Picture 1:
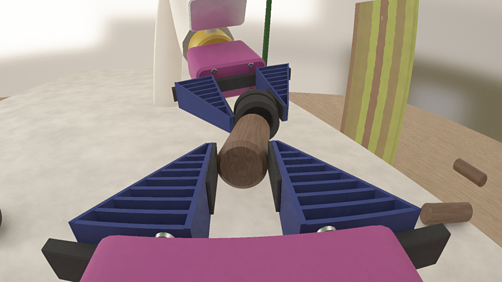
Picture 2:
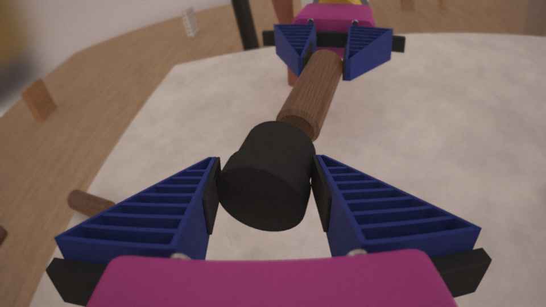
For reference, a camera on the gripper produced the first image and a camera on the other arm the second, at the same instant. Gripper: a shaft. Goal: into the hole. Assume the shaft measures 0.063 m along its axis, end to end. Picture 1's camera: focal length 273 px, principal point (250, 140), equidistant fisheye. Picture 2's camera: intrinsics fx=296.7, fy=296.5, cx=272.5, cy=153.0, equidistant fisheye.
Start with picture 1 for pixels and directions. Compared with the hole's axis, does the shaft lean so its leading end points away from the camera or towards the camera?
away
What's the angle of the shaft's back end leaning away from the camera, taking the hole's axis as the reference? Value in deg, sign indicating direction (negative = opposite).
-9
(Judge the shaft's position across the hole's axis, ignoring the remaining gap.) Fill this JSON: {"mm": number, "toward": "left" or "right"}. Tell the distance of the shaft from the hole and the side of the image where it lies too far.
{"mm": 3.3, "toward": "left"}
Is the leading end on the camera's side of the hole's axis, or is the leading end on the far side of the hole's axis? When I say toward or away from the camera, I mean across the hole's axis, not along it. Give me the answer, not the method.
camera's side
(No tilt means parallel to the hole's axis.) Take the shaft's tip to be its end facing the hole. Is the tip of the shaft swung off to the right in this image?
Yes.
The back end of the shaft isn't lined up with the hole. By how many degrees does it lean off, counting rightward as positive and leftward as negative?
-5°
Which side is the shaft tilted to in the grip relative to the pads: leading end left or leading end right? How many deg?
7 degrees right
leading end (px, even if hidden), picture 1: (252, 130)
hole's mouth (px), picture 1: (257, 123)
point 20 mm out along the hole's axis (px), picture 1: (258, 134)
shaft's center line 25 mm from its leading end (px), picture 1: (249, 141)
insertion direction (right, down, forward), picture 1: [-0.02, -0.41, 0.91]
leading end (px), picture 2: (295, 129)
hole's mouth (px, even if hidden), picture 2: (280, 151)
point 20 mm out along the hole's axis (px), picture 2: (291, 126)
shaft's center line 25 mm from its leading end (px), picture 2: (310, 98)
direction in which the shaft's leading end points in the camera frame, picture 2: [-0.36, 0.70, -0.62]
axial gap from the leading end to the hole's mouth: 15.4 mm
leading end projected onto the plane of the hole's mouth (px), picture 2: (287, 150)
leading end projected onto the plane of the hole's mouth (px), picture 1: (252, 121)
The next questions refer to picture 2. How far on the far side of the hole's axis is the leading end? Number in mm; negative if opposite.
-2.4
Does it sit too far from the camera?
No.
